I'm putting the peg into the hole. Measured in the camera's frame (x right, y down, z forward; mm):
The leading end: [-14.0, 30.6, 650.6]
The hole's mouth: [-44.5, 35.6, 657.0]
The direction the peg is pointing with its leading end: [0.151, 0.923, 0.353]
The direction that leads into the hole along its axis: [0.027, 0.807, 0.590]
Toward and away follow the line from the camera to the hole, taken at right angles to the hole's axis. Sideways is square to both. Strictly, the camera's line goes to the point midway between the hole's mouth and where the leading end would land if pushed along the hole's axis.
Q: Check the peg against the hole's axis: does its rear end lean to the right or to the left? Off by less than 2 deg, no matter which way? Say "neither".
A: left
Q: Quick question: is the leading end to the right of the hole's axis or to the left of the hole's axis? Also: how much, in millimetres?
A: right, 30 mm
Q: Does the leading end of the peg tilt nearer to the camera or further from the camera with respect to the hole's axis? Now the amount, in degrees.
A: nearer, 16 deg
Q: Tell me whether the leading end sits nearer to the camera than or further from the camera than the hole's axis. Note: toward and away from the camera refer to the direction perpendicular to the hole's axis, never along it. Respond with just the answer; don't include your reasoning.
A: nearer
